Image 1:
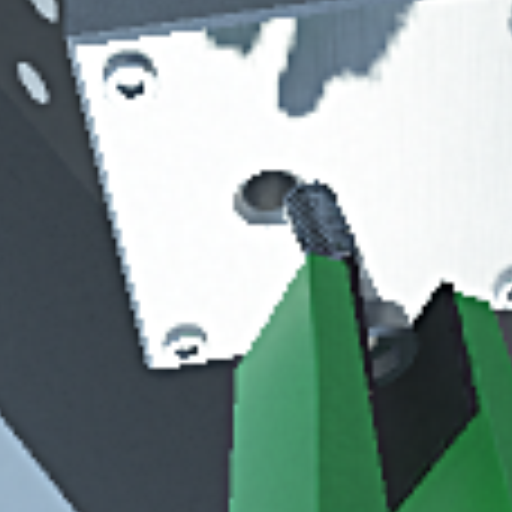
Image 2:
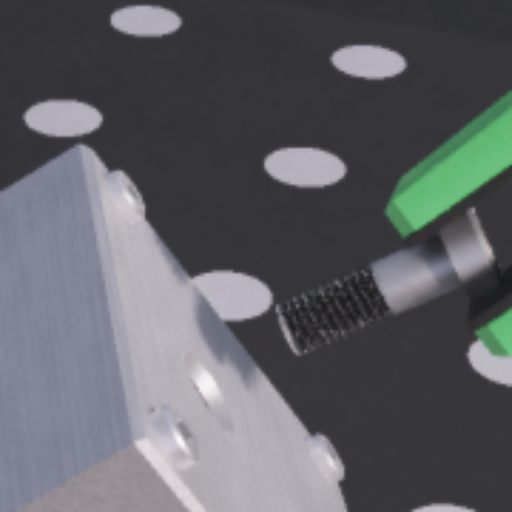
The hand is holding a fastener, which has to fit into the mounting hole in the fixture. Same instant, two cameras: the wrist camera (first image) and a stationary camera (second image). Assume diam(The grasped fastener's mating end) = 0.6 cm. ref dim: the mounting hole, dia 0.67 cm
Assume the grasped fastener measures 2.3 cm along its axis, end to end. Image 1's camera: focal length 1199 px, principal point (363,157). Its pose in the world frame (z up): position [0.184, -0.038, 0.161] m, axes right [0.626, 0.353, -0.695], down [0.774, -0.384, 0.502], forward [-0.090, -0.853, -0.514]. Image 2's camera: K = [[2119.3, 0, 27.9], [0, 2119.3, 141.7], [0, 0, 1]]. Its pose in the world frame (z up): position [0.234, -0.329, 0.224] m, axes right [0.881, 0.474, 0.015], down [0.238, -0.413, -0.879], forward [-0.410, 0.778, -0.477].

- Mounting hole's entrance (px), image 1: (272,198)
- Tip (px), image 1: (308,199)
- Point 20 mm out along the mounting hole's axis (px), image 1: (298,329)
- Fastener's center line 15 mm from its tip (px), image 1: (351,302)
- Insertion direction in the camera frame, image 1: [-0.19, -0.66, 0.73]
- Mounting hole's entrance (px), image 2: (209,392)
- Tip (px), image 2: (286,330)
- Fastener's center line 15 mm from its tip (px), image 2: (419,273)
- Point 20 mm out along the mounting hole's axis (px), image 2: (379,293)
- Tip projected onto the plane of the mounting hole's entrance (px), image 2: (215,371)
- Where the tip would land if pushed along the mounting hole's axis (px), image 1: (296,146)
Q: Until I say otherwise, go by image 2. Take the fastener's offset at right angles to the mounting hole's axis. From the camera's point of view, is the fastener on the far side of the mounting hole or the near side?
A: The far side
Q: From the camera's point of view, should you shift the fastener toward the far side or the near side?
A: The near side
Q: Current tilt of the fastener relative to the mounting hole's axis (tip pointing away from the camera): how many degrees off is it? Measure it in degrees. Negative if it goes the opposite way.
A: -2
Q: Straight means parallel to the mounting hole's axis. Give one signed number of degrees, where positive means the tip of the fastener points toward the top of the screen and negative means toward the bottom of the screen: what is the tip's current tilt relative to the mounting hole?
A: 7
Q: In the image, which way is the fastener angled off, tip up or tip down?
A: Tip up
